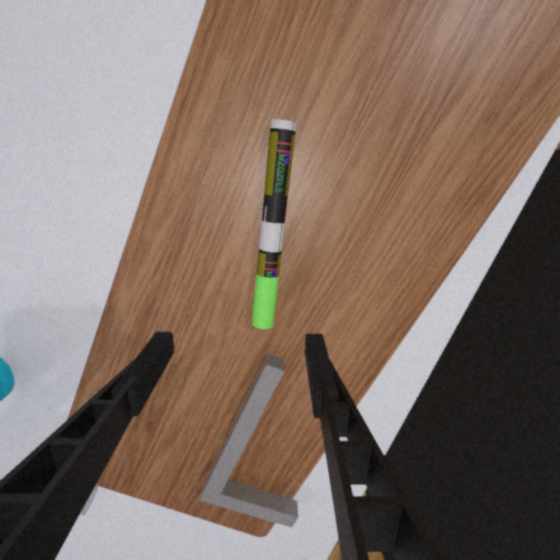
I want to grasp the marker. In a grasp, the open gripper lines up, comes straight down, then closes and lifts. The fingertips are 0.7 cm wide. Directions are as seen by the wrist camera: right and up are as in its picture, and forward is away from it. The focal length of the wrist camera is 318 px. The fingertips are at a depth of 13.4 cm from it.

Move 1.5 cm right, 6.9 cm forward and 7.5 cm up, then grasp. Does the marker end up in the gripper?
No

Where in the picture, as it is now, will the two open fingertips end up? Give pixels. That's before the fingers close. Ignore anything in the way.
(233, 204) and (319, 205)

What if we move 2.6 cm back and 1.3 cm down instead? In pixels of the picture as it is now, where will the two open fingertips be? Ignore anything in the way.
(148, 395) and (310, 397)

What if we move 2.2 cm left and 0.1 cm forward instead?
(123, 341) and (253, 343)

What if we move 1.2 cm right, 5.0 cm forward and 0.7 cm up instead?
(223, 313) and (318, 314)

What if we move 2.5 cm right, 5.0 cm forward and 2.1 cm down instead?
(246, 361) and (341, 362)

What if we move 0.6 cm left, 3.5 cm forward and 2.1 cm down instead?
(184, 369) and (288, 370)

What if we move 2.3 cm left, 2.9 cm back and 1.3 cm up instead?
(76, 320) and (243, 322)

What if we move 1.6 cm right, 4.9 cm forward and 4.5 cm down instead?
(230, 403) and (326, 404)

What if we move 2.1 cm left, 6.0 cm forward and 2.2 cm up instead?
(172, 286) and (262, 287)
